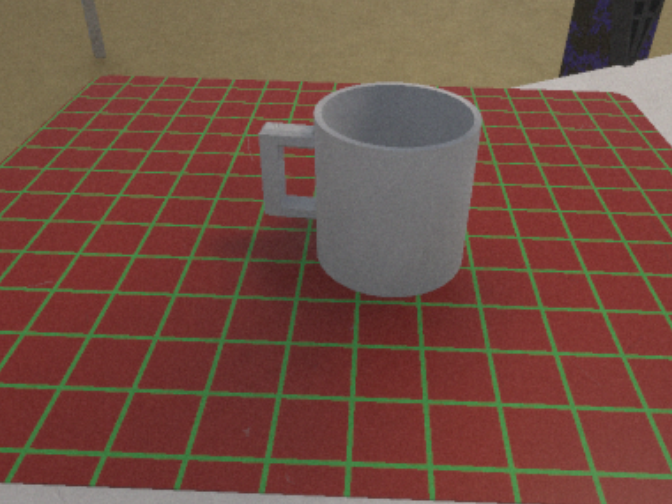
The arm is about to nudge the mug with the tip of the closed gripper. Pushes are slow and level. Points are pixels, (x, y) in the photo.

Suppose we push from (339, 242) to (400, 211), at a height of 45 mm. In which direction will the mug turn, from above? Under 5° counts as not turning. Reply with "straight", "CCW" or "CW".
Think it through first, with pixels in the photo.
In the photo, it goes mostly right.
The center of mass is at (381, 196). Projected to the push's height, it's at (382, 178).
The push's line passes below the center of mass.
Pushing right, below the center of mass, turns it counterclockwise.
Answer: CCW
